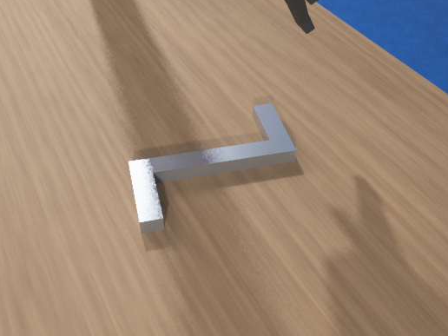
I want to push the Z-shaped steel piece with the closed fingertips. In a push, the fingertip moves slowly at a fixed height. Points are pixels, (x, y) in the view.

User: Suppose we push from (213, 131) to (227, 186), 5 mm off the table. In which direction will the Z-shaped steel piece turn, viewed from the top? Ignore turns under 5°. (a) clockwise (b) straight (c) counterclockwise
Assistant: a
